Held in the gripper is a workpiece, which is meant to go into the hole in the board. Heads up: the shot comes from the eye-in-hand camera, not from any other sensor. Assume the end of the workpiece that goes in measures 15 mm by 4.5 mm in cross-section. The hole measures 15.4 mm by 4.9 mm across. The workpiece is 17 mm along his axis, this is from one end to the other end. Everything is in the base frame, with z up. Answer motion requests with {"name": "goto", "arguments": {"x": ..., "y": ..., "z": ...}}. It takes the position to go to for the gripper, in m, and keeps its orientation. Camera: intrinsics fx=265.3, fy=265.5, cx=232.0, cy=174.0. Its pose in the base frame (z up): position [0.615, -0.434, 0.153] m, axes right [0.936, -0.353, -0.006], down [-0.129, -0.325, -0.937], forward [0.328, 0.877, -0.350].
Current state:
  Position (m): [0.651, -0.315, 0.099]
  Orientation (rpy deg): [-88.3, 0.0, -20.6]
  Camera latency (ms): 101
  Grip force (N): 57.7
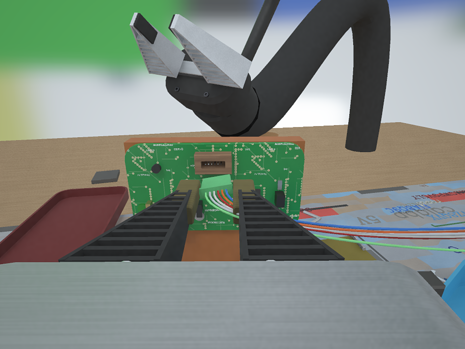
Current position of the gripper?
[0.651, -0.315, 0.099]

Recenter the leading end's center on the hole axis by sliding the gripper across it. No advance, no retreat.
{"name": "goto", "arguments": {"x": 0.648, "y": -0.314, "z": 0.099}}

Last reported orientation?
[-88.3, 0.0, -20.6]
